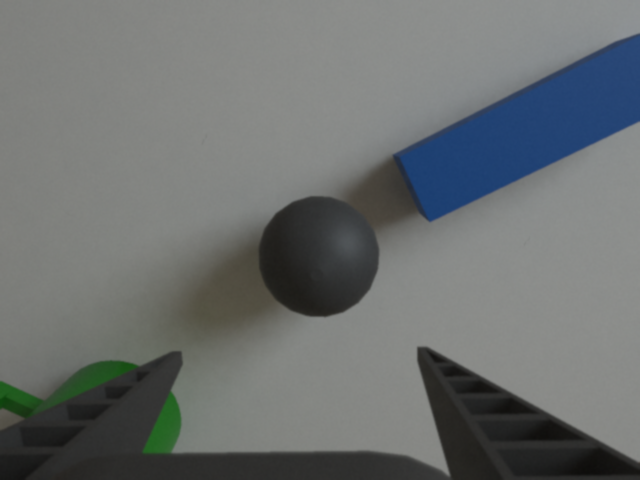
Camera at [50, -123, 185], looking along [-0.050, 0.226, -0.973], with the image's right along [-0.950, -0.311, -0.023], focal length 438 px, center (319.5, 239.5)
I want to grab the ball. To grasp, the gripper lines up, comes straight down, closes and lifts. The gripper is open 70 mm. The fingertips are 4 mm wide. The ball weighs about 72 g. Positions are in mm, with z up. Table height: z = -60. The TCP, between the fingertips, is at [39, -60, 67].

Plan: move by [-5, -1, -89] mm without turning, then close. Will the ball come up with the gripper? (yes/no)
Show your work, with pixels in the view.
Open fingertips: [251, 271] and [392, 268]
Their height above the table: 38 mm
Way in: clear.
The fingers overlap it by 23 mm from their tips.
Width at the pads: 58 mm
Once gripped, the pads press on it about 15° from head-on.
Weight: about 72 g
Center of mass: [318, 256], 5 mm horizontally from the middle of where it's gripped
The pads can hold that.
Answer: yes

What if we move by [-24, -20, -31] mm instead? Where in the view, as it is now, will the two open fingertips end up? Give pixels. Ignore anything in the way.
[288, 287] and [484, 283]

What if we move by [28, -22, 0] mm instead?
[106, 260] and [351, 254]

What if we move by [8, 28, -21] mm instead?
[160, 390] and [355, 387]

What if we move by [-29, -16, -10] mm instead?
[293, 324] and [517, 320]

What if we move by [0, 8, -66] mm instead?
[226, 301] and [381, 297]

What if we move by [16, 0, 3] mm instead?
[125, 345] and [365, 341]

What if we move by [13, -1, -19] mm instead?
[164, 316] and [370, 312]

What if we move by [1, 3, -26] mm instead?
[201, 329] and [397, 325]
